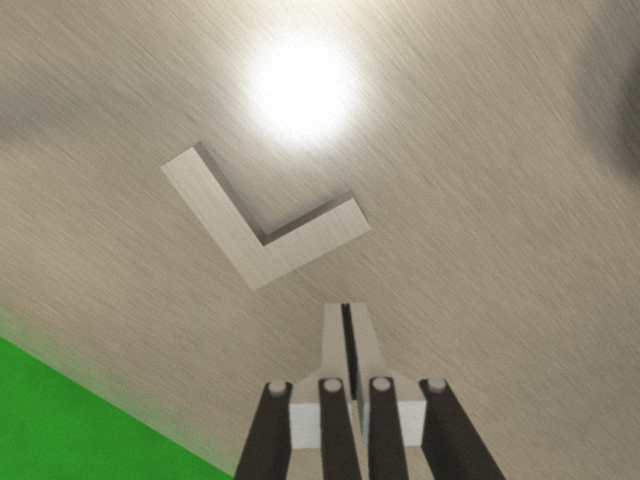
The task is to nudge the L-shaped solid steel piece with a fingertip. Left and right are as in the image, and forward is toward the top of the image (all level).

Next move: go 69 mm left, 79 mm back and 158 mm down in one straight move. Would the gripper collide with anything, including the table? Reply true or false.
true
